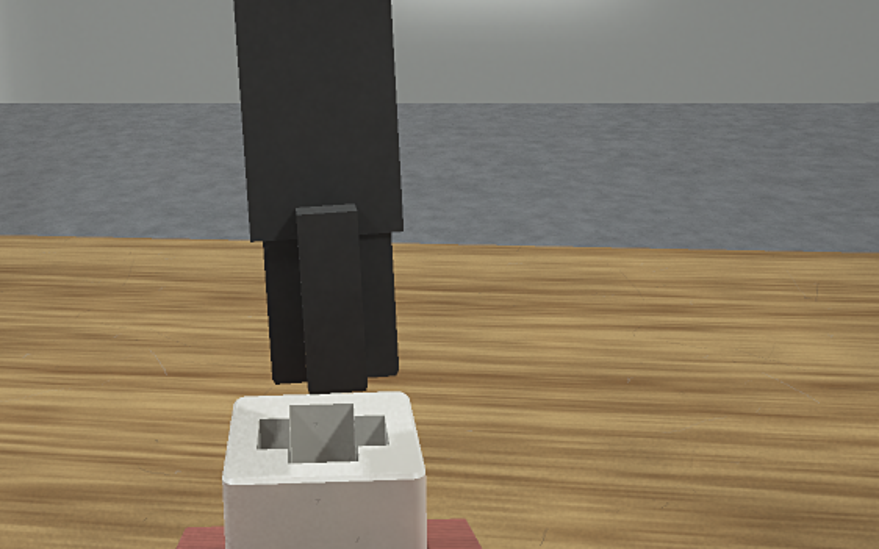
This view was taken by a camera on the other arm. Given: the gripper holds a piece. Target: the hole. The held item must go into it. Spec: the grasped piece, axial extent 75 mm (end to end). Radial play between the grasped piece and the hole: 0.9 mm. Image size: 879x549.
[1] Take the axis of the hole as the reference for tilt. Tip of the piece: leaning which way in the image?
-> Right

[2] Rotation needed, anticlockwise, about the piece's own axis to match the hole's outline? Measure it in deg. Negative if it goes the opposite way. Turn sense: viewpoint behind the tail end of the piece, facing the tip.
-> -2

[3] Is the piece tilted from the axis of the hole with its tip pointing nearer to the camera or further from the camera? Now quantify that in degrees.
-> Nearer, 1°

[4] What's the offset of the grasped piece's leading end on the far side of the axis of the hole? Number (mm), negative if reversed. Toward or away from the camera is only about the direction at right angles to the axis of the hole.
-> -8.8

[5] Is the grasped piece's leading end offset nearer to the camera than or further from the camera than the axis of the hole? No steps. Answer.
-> Nearer

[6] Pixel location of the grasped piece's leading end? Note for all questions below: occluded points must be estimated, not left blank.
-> x=334, y=370

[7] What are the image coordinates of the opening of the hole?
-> x=322, y=431

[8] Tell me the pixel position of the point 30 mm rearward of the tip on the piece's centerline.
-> x=315, y=67

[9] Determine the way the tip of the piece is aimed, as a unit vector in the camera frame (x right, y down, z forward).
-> [0.06, 0.99, 0.10]

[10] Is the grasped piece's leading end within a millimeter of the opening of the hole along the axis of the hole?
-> No

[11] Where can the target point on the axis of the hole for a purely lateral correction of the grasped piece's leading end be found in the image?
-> x=319, y=338

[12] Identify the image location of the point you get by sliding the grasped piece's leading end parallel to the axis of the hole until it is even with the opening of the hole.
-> x=337, y=471

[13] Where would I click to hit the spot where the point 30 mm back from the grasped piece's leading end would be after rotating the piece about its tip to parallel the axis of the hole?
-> x=324, y=68

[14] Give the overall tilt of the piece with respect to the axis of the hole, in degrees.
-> 2°

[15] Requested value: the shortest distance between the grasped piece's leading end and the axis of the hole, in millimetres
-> 8.9 mm
